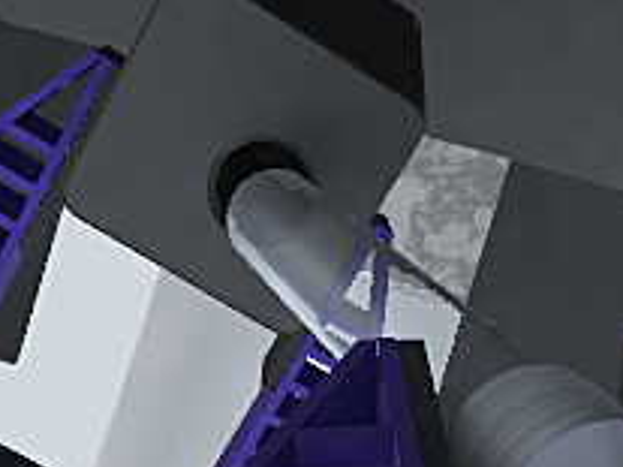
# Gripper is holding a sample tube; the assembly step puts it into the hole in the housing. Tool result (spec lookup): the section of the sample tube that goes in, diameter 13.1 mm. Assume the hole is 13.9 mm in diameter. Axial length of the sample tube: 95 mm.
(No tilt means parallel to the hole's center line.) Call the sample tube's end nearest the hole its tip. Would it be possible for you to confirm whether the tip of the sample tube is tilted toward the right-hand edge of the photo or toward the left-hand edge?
It is tilted toward the left-hand edge.
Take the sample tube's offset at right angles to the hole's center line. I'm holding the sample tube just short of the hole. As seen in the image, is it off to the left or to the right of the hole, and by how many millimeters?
To the right, 3 mm
